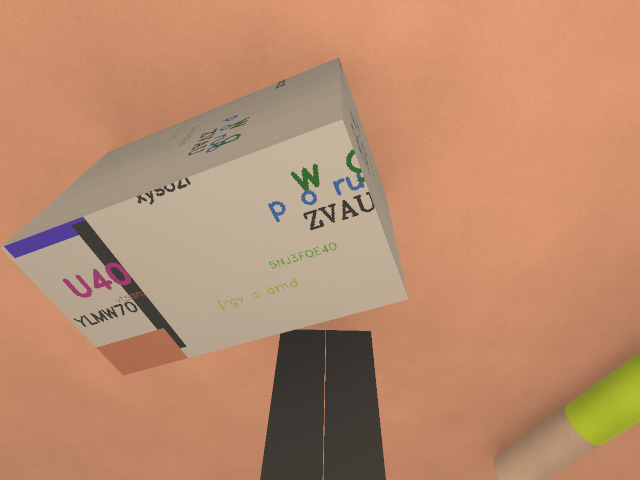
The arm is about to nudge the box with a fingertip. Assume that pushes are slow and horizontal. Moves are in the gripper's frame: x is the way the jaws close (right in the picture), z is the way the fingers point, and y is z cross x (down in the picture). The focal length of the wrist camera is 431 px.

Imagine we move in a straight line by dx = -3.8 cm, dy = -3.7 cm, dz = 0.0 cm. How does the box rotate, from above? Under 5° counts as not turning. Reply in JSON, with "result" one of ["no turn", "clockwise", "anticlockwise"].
{"result": "clockwise"}

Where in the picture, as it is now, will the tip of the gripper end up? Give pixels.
(181, 254)

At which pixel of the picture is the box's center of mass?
(233, 213)
